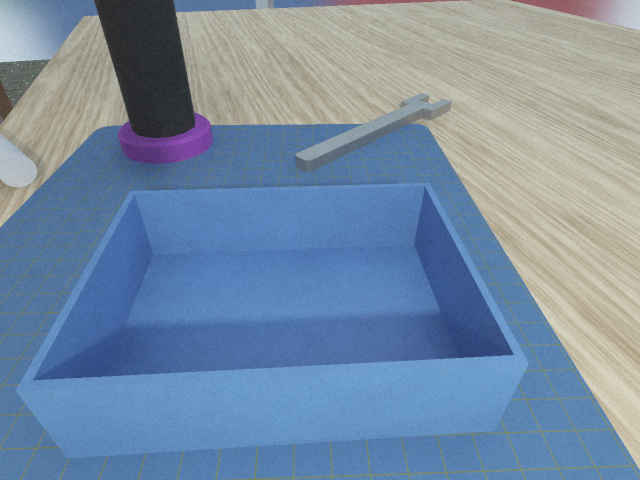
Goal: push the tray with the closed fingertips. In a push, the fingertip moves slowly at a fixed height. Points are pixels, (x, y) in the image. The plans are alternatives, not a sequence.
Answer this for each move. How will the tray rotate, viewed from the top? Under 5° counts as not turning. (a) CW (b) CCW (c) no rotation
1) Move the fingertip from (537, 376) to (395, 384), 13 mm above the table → a
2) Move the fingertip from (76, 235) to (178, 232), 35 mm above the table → a
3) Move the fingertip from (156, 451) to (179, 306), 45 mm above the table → a
